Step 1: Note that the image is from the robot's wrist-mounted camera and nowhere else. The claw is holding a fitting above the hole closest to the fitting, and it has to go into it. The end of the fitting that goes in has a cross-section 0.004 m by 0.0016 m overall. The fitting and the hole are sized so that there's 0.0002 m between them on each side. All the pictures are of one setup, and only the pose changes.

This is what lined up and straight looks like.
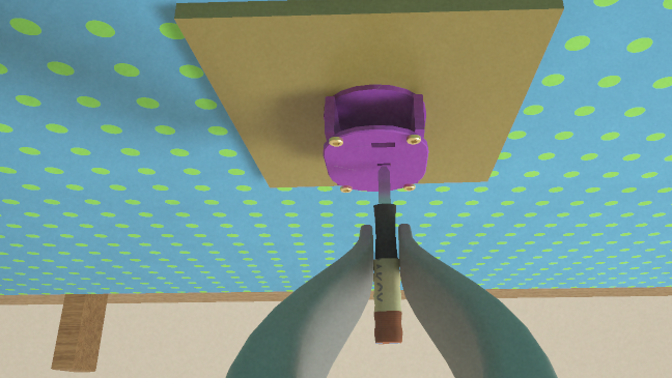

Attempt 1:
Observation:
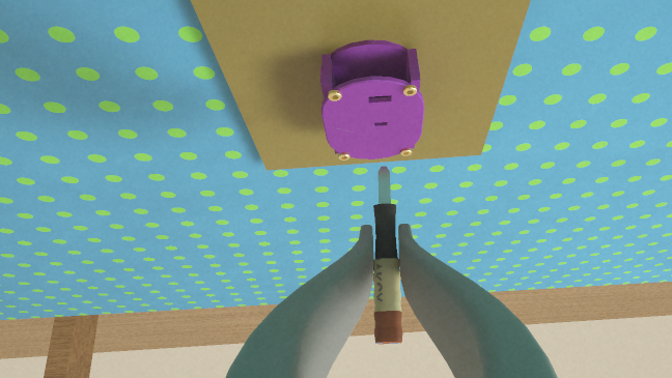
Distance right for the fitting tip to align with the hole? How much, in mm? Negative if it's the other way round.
0

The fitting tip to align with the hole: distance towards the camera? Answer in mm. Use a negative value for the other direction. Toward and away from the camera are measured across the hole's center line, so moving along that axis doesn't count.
3
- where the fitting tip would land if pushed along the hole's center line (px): x=380, y=128
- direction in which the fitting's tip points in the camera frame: [-0.03, -0.93, 0.36]

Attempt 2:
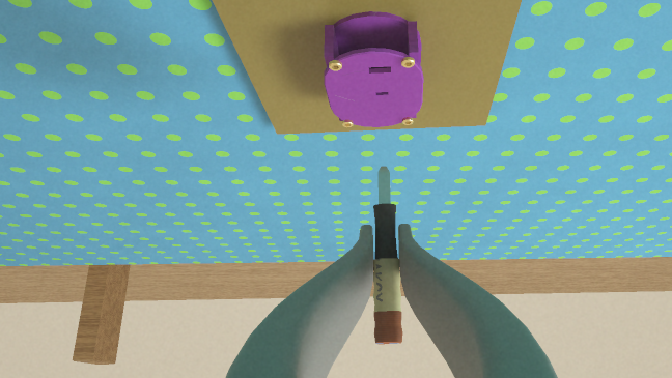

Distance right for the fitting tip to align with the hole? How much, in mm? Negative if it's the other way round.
0

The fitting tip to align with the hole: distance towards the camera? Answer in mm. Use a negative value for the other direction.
0
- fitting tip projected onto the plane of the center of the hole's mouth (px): x=381, y=93
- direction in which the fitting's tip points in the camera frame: [-0.03, -0.93, 0.36]

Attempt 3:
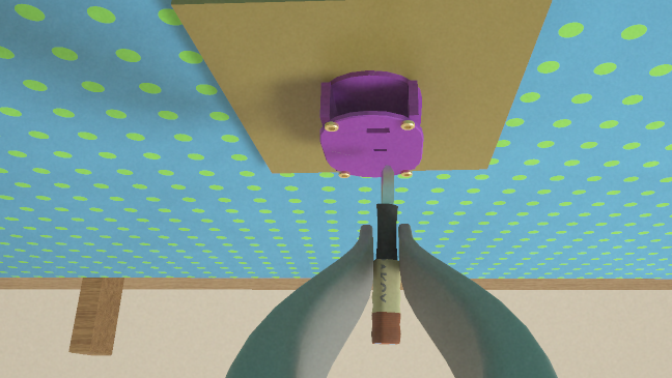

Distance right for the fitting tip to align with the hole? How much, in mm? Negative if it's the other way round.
-3

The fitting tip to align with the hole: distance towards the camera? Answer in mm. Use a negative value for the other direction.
-2
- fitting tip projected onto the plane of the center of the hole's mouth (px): x=387, y=148
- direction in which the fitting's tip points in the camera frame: [0.01, -0.94, 0.33]

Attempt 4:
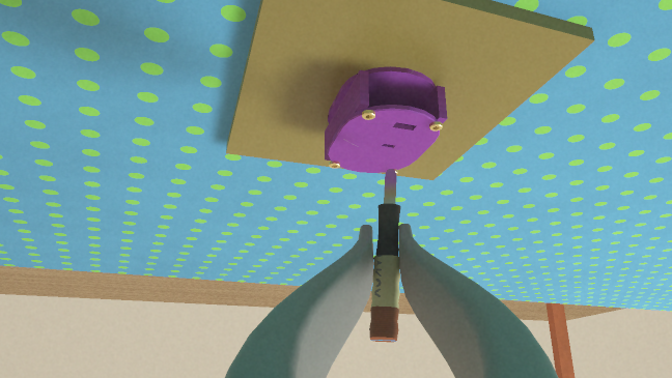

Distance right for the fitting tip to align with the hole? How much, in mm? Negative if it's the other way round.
-1

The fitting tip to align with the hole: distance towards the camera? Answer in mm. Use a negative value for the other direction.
-3
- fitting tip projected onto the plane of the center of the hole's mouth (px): x=390, y=142
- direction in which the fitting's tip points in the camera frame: [0.04, -0.89, 0.46]

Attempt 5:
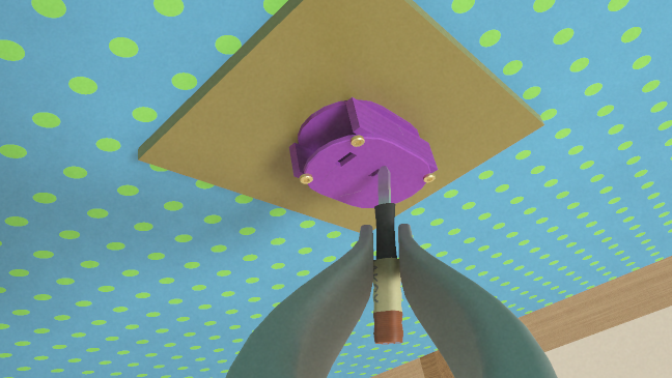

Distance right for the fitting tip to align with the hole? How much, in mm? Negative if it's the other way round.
-3

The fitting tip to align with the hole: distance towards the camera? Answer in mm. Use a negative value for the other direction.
-3
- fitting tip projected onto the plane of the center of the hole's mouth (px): x=383, y=165
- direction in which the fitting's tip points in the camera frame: [-0.03, -0.93, 0.36]
